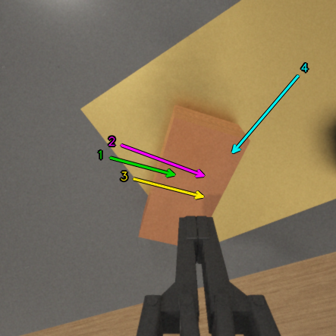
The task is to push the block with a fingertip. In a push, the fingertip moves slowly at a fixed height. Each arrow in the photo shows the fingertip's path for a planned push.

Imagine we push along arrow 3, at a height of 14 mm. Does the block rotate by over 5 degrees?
Yes
